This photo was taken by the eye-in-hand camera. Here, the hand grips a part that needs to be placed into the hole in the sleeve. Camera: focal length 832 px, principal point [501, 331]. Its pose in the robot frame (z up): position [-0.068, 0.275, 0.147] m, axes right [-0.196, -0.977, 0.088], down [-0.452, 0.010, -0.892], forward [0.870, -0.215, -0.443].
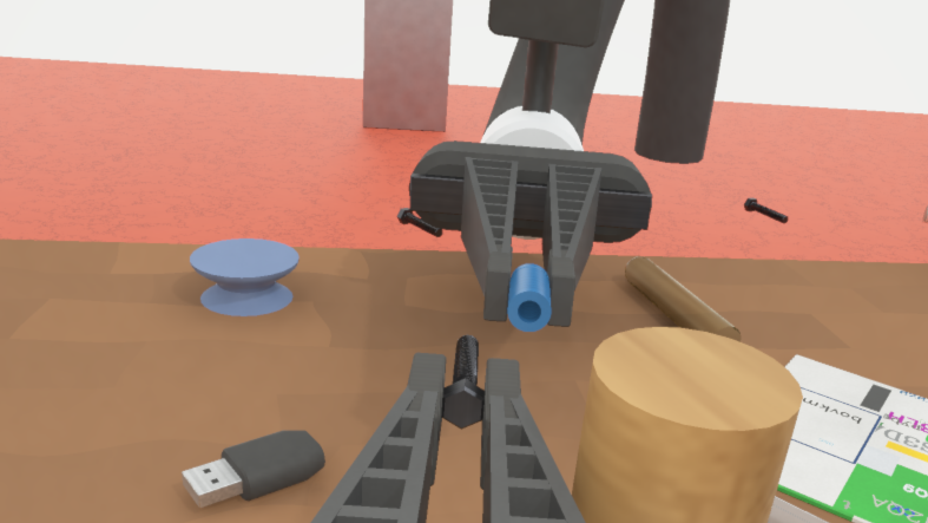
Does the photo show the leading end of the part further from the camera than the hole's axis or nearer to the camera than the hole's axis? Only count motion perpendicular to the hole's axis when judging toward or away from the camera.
Further
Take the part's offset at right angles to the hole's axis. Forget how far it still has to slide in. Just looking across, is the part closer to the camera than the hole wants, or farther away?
farther away
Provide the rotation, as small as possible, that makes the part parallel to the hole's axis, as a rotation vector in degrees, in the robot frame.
[0, 0, -3]
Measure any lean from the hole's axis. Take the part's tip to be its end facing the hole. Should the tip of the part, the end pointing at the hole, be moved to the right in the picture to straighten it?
Yes
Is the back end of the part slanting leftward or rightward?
It slants rightward.
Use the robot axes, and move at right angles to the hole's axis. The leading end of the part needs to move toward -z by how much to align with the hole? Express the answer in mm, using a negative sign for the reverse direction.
-1.6
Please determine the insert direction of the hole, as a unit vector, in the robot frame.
[0.97, -0.24, -0.09]
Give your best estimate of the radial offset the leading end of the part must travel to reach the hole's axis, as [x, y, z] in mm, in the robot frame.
[-3.0, -13.0, 1.6]
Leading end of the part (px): [467, 344]
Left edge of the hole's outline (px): [517, 310]
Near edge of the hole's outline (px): [530, 300]
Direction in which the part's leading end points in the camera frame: [-0.01, -0.37, 0.93]
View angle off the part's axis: 23°
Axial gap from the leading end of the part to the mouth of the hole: 20.7 mm
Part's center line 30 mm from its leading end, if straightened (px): [456, 405]
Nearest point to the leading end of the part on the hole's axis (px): [529, 343]
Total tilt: 3°
